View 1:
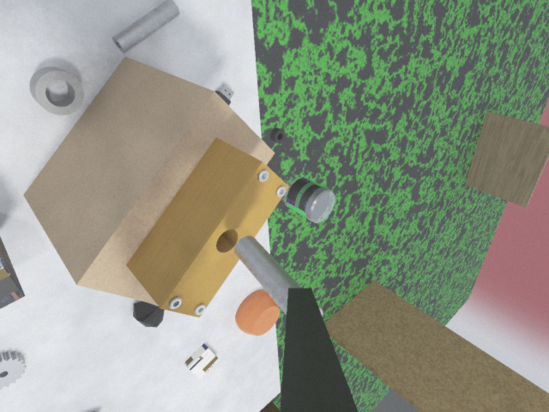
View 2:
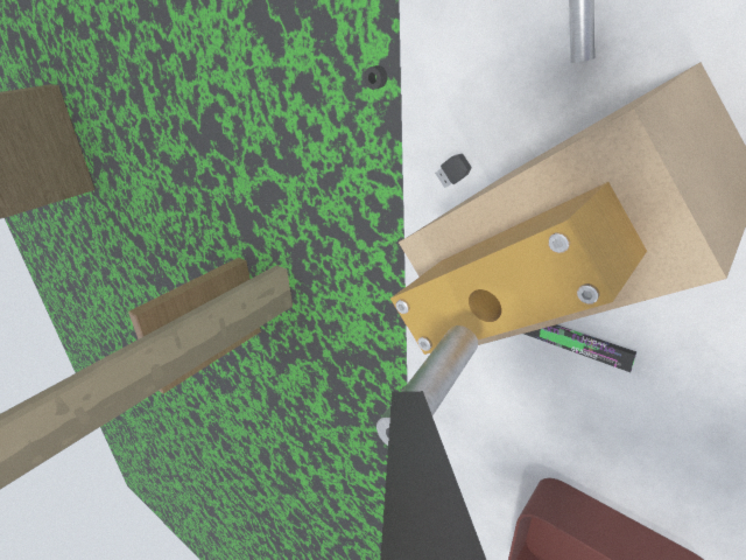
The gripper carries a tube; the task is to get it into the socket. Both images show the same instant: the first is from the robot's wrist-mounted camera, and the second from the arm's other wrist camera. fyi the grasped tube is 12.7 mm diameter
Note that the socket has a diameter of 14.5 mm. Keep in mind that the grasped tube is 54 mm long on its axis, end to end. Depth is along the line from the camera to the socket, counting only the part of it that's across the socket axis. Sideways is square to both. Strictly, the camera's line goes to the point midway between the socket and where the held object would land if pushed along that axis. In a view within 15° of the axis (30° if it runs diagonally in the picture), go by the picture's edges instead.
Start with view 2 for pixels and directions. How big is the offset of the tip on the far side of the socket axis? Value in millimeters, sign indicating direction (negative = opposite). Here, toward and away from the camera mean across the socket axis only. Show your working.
View 2: tip at (462, 340), socket at (484, 305)
View 1: tip at (245, 246), socket at (227, 241)
Let g be the gap along the axis, d the offset away from view 2's camera, and s the offset downward in view 2
s ≈ 3.3 mm
In view 2 it looks 15.1 mm out along the axis: 0.65 g + 0.76 d - 0.01 s = 15.1
In view 1 it looks 8.5 mm out along the axis: 0.75 g - 0.3 d - 0.59 s = 8.5
Solving: g = 16.3 mm, d = 6.0 mm
So: 6.0
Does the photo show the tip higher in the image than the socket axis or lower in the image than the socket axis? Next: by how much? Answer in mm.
lower, 3.3 mm
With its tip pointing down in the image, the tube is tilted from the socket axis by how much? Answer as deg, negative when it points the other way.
-6
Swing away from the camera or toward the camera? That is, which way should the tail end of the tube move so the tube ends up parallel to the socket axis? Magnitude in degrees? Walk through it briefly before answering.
Tip at (462, 340)
30 mm back along its center line: (428, 387)
If it were straight, that would be at (417, 384)
The difference has a component of 5.2 px toward the camera
At about 1.83 px/mm, that's 5.2 / 1.83 = 2.8 mm
Its tail end leans asin(2.8 / 30) = 5° that way, so its tip points away from the camera
So: away, 5 degrees
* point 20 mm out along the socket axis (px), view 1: (250, 259)
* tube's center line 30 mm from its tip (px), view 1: (278, 283)
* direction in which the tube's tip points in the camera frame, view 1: [-0.55, -0.49, 0.68]
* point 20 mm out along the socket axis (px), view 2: (458, 330)
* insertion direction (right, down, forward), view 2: [0.62, -0.42, 0.66]
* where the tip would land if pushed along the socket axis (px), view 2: (482, 319)
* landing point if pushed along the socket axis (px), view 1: (226, 231)
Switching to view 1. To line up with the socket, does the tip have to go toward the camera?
no
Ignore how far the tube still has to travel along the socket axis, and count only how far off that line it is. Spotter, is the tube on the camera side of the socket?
Yes
